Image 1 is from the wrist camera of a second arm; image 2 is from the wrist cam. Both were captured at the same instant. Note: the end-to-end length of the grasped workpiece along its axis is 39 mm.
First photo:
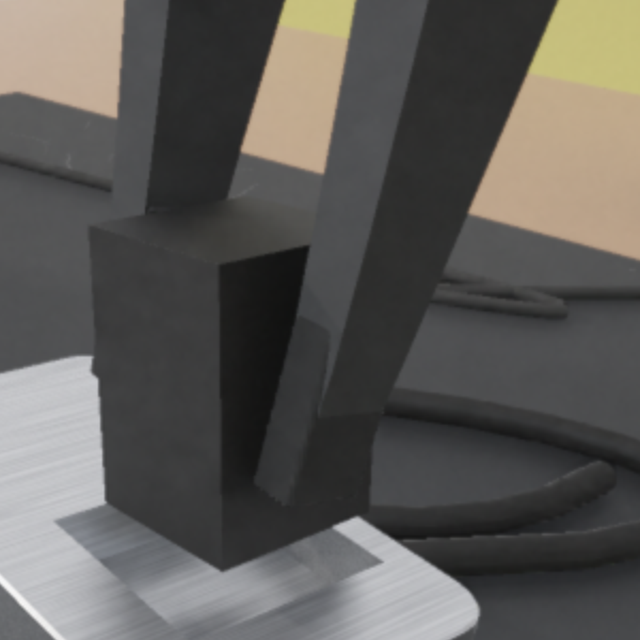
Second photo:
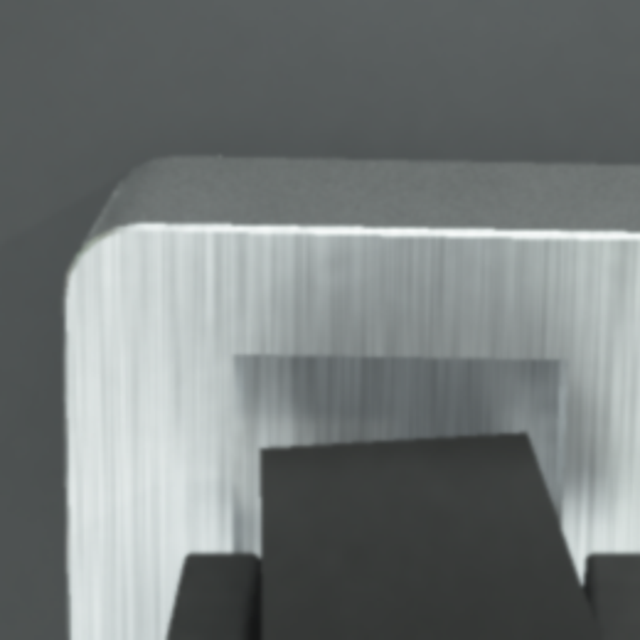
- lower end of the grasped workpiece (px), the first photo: [235, 507]
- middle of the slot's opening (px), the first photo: [216, 541]
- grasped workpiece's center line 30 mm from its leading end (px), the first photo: [234, 294]
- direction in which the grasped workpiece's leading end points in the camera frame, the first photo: [0.01, 0.89, 0.45]
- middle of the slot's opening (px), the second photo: [397, 512]
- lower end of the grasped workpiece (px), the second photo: [395, 564]
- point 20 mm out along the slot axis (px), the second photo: [392, 626]
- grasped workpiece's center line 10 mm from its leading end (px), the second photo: [405, 621]
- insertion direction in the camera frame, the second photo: [-0.02, -0.17, 0.99]
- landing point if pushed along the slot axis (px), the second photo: [397, 539]
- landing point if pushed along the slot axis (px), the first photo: [233, 535]

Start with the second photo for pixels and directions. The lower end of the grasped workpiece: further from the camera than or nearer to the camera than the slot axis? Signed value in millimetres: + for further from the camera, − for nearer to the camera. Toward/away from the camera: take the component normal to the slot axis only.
3

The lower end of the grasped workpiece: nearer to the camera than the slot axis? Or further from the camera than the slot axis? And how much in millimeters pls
further, 3 mm

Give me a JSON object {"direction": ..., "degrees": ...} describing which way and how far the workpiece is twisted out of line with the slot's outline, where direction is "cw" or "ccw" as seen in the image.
{"direction": "ccw", "degrees": 2}

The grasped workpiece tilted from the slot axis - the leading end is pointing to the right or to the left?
left

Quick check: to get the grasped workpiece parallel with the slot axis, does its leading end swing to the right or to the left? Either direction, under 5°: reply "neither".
right

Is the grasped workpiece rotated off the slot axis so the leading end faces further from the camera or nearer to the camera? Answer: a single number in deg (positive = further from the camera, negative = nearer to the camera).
1
